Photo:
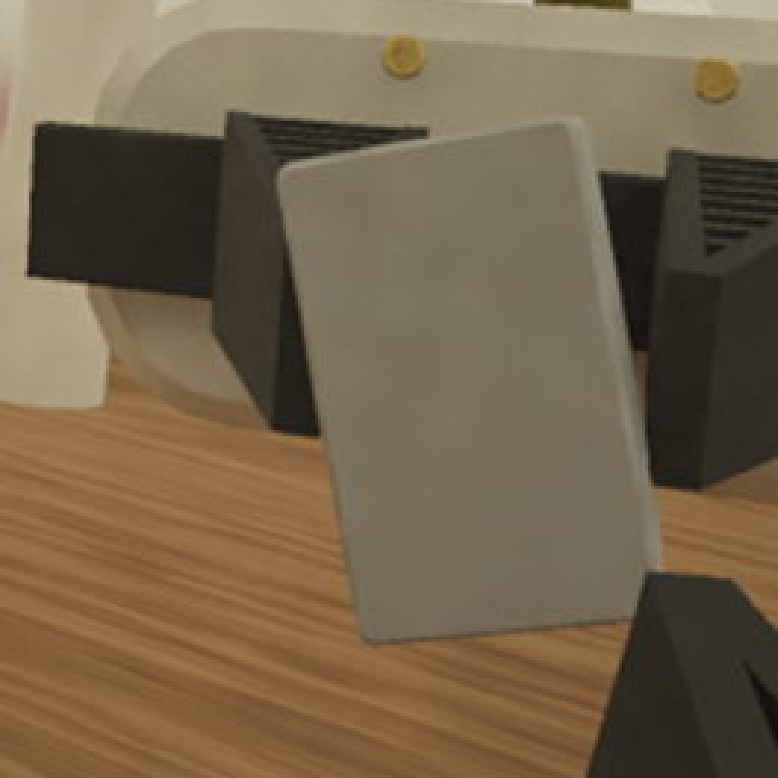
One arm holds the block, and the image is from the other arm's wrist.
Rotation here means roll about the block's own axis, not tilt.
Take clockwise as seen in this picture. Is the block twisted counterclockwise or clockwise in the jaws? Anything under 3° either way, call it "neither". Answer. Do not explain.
counterclockwise

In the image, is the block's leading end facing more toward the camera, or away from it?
toward

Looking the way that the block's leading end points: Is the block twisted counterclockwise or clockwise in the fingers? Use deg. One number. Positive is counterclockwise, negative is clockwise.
-15

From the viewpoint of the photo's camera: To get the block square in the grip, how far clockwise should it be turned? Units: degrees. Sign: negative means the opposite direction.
15
